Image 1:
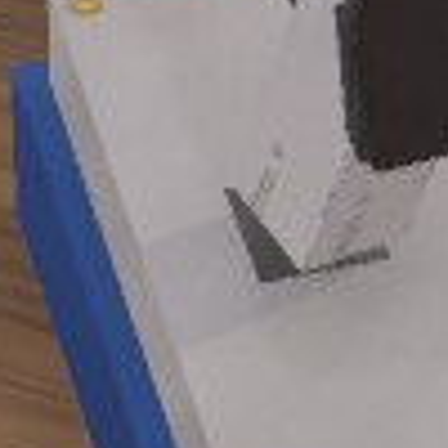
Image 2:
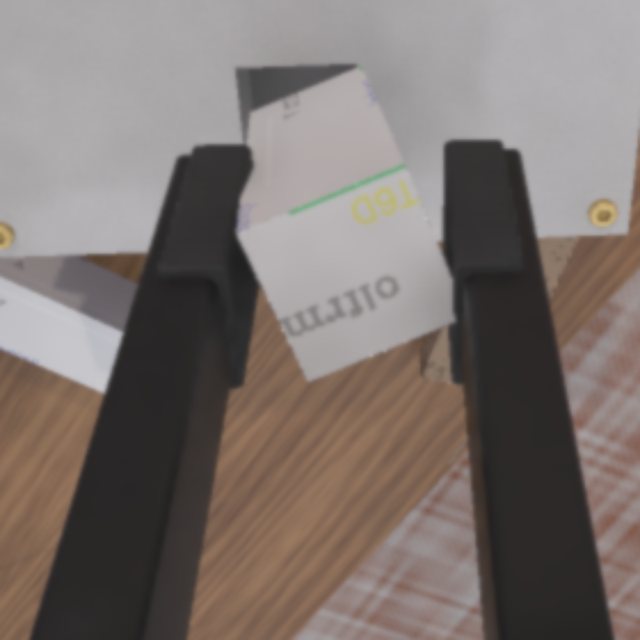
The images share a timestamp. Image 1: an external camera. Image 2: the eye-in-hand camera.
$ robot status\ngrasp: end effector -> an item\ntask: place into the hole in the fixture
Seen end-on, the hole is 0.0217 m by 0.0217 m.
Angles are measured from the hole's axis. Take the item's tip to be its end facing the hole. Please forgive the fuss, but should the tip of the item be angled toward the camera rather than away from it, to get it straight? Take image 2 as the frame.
Yes

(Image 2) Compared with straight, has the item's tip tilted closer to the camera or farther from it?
Farther from the camera.

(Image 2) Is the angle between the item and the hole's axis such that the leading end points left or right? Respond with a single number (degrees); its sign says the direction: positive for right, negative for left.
-3

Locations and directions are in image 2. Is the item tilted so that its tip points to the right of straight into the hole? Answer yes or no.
no

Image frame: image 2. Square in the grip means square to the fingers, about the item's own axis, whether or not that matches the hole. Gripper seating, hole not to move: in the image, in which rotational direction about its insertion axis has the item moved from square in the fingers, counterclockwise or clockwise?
Counterclockwise

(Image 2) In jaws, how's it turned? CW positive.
-21°

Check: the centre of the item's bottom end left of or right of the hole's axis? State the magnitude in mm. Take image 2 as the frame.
Right, 5.4 mm

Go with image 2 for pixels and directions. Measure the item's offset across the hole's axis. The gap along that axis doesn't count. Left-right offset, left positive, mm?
-5.4 mm

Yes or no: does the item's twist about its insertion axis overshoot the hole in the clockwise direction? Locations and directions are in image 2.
No

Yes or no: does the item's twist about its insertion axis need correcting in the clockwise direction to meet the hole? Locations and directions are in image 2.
Yes
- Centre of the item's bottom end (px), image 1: x=317, y=208
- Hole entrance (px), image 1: x=307, y=223
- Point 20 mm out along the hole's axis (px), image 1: x=310, y=135
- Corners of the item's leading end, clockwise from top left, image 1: x=229, y=181, x=331, y=146, x=405, y=236, x=302, y=273
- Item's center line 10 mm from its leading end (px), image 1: x=333, y=166
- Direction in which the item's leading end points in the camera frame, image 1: [-0.24, 0.68, 0.69]
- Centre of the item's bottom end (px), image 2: x=329, y=142
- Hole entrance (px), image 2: x=300, y=120
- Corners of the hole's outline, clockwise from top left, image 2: x=234, y=67, x=357, y=63, x=361, y=170, x=246, y=174
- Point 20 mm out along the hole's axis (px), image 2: x=294, y=174
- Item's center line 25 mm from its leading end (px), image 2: x=337, y=183
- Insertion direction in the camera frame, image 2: [-0.03, -0.50, 0.87]
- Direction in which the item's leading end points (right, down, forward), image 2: [-0.10, -0.29, 0.95]
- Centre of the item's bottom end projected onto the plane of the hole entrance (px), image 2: x=330, y=120
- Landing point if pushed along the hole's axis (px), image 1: x=315, y=247

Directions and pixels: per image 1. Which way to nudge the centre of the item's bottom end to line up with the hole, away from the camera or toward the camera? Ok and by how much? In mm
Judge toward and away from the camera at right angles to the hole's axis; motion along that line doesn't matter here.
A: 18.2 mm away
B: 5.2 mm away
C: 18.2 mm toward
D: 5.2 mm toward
B

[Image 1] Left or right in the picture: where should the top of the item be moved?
Left

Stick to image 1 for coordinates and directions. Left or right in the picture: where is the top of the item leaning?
Right
